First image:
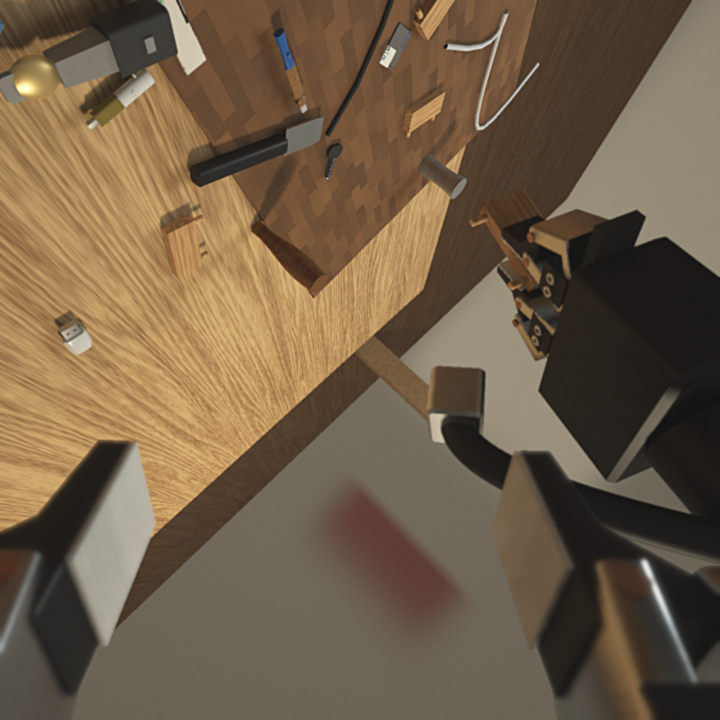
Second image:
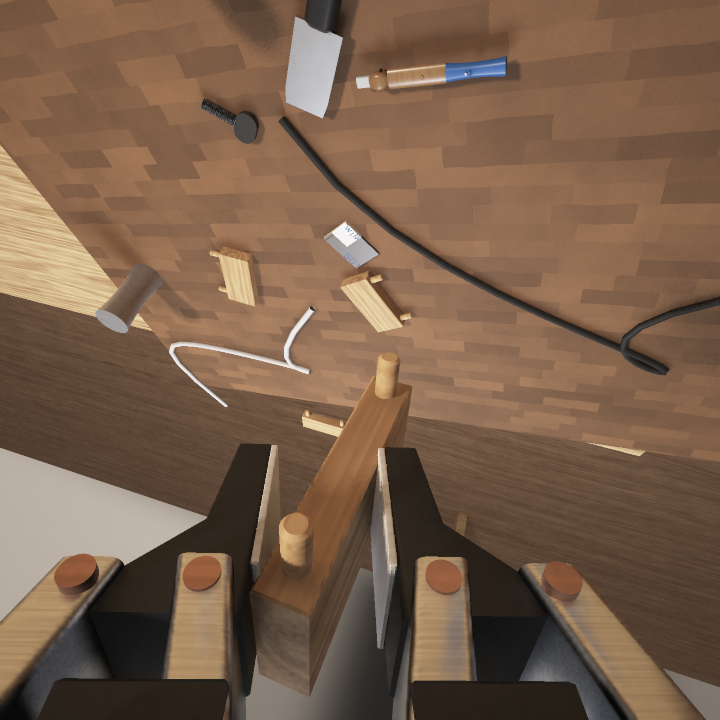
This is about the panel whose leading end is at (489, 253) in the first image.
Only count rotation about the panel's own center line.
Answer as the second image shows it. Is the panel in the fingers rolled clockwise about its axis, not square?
Yes
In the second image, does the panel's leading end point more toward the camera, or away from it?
Toward
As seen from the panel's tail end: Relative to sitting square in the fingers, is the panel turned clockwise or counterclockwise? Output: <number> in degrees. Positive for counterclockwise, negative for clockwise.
21
